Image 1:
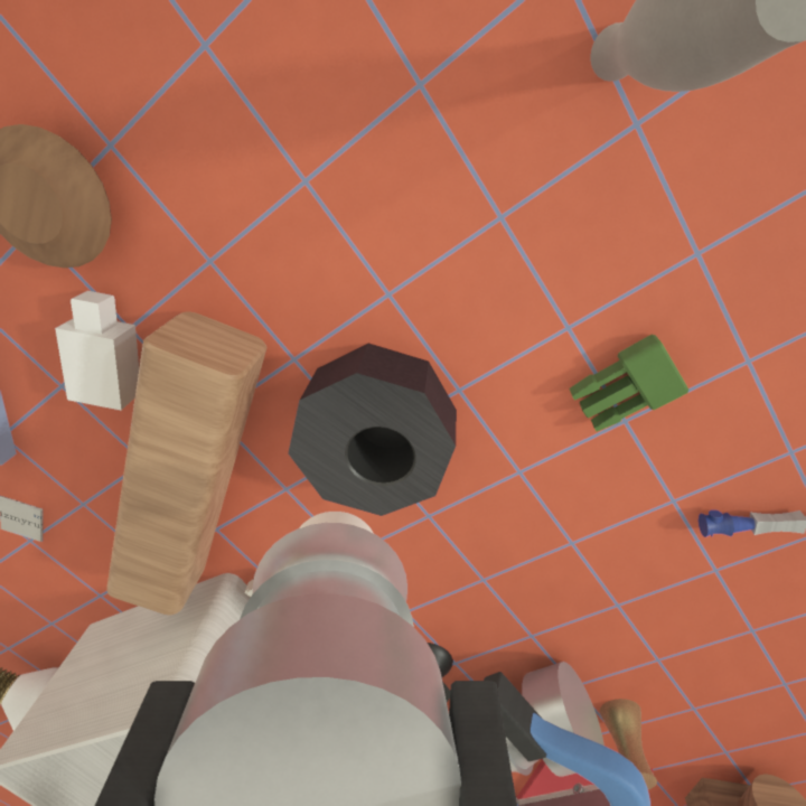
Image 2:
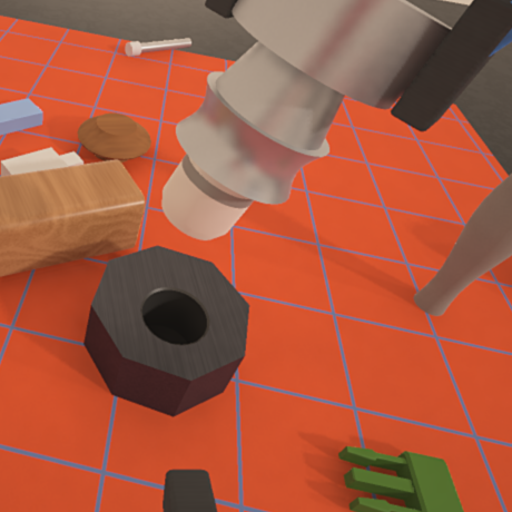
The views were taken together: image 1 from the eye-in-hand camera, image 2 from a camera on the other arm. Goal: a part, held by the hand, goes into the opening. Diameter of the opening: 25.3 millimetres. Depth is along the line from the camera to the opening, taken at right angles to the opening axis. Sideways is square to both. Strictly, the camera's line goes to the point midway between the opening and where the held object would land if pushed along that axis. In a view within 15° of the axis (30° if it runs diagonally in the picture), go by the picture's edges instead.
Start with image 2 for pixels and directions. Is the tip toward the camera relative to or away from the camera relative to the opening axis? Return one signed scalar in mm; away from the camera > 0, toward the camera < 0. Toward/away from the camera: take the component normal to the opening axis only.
3

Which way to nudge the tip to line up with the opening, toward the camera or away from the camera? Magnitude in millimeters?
toward, 3 mm

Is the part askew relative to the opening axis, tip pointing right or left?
left

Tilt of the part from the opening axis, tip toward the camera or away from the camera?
toward
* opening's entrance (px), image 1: (380, 457)
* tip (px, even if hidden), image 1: (335, 542)
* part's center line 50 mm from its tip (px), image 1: (324, 663)
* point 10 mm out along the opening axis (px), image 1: (376, 473)
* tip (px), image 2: (189, 217)
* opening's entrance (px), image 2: (175, 314)
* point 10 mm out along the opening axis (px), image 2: (181, 298)
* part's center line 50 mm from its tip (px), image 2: (286, 87)
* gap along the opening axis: 46 mm
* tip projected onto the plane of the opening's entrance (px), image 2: (160, 302)
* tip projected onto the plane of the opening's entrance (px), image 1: (360, 456)
